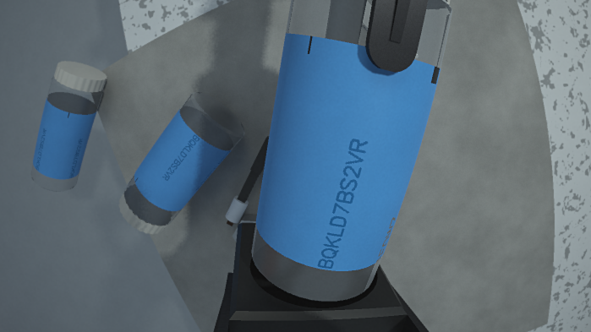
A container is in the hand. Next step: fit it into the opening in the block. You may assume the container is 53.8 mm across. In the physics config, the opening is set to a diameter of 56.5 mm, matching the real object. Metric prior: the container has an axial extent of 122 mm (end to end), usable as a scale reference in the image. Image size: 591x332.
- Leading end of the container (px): [313, 261]
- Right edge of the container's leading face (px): [367, 272]

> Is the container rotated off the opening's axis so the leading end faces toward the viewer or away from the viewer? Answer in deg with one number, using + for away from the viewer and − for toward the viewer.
+3
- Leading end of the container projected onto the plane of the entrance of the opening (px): [312, 267]

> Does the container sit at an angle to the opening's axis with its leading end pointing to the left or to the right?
Left

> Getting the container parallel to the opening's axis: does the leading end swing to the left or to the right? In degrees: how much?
Right, 7 degrees
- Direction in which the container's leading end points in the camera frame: [-0.15, 0.88, 0.45]

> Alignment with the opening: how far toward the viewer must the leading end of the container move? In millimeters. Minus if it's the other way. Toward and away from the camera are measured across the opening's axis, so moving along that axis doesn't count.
-1.3
